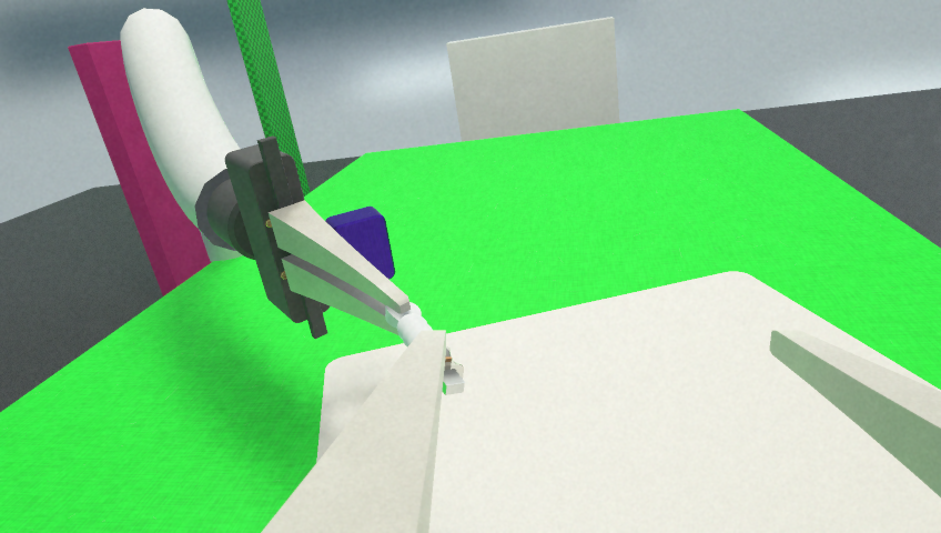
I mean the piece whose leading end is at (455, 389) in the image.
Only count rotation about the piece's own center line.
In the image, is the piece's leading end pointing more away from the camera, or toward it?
toward
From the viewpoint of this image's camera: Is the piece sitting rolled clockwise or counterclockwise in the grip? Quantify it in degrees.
clockwise, 14°
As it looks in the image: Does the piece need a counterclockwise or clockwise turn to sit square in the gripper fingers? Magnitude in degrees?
counterclockwise, 14°
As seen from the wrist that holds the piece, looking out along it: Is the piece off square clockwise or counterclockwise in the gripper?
counterclockwise
